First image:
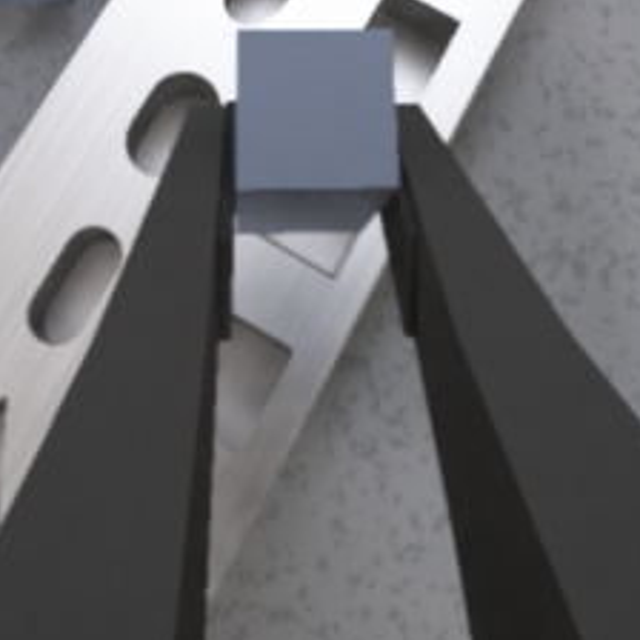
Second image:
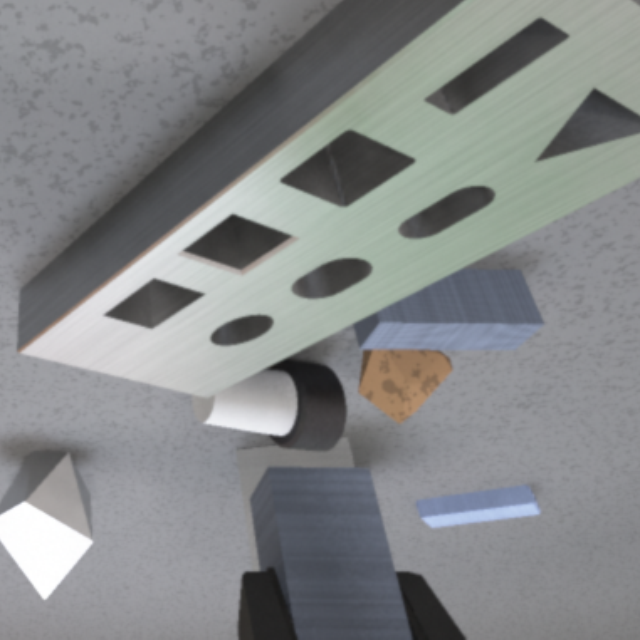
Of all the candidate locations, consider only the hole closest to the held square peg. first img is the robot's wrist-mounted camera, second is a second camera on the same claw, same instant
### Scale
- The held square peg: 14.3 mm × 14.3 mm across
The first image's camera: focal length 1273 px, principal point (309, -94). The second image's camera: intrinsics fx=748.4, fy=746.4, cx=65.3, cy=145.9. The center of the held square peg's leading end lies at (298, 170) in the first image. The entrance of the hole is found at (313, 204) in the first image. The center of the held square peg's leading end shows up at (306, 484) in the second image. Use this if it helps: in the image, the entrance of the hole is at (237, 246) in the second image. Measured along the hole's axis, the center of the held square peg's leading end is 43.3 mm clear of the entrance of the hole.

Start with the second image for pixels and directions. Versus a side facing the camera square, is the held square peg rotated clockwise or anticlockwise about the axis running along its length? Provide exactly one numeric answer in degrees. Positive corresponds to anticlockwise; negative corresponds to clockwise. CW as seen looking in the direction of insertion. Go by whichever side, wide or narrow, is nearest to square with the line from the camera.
-17

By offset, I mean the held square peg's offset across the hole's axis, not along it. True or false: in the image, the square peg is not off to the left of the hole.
True

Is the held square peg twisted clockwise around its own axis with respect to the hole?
no

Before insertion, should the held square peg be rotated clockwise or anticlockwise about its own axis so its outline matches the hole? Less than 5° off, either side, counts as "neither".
clockwise

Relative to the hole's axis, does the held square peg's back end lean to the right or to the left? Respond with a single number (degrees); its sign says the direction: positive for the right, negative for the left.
0

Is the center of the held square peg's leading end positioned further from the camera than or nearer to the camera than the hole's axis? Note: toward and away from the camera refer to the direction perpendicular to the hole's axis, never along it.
nearer

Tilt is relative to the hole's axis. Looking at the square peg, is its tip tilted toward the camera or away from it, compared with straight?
away

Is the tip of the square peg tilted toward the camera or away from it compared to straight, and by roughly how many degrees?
Away from the camera, 3°
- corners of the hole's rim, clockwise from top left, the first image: (294, 137), (380, 185), (332, 273), (245, 223)
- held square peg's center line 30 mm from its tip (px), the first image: (311, 123)
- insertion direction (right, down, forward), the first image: [-0.03, 0.39, 0.92]
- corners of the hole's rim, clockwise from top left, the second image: (181, 253), (232, 216), (294, 239), (241, 273)
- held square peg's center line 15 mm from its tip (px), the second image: (328, 599)
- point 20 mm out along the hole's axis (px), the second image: (254, 346)
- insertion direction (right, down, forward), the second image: [0.00, -0.77, 0.63]
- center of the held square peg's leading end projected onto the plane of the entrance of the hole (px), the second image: (258, 237)
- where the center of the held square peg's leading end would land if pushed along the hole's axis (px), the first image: (291, 227)
